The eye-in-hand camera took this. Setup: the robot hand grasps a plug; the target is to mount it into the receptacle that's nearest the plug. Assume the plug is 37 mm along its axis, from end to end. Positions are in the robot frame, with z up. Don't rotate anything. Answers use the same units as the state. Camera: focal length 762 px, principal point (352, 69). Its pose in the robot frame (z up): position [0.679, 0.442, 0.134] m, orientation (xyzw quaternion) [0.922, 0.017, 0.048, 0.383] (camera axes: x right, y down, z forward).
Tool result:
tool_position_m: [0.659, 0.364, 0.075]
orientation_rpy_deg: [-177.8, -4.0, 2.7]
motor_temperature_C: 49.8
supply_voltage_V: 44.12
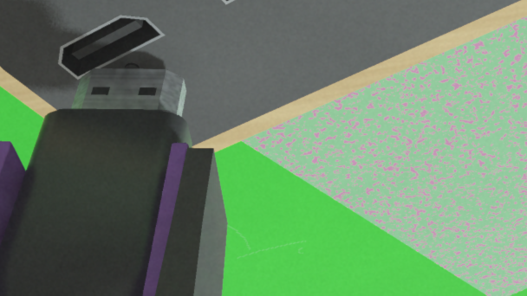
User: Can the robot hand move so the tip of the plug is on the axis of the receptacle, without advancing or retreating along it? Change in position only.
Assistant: [-0.003, 0.004, 0.000]

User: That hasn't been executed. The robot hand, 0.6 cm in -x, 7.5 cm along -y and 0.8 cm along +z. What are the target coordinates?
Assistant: [0.653, 0.289, 0.083]
